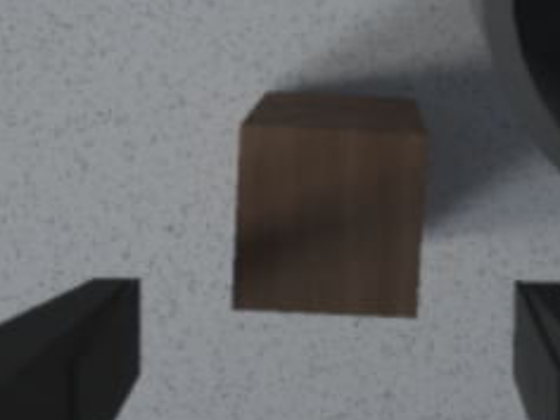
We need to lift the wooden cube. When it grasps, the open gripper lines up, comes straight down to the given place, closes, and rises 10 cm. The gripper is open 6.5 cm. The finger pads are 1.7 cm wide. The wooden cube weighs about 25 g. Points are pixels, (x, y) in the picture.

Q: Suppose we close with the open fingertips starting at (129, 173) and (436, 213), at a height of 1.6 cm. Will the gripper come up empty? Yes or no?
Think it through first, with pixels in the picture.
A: Way in: clear.
The fingers overlap it by 1.9 cm from their tips.
Width at the pads: 3.4 cm
Once gripped, the pads press on it head-on.
Weight: about 25 g
Center of mass: (333, 192), 0.2 cm horizontally from the middle of where it's gripped
The pads can hold that.
Answer: No
